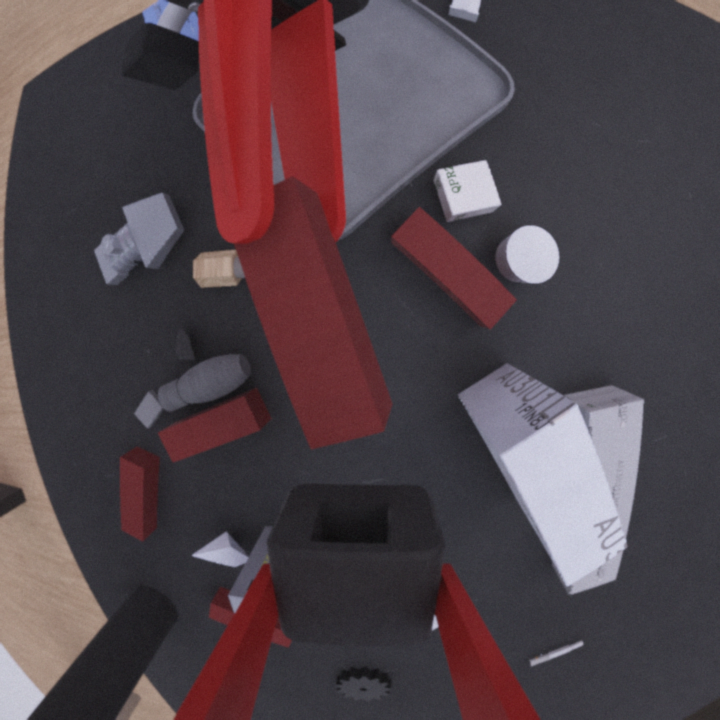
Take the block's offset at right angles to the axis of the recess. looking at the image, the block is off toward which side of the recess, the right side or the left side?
the right side
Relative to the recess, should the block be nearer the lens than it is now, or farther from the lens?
Nearer
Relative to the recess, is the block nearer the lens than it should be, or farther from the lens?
Farther
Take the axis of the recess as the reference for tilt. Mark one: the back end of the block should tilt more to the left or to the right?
right
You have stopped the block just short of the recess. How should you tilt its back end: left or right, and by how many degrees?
Right, 19.2°
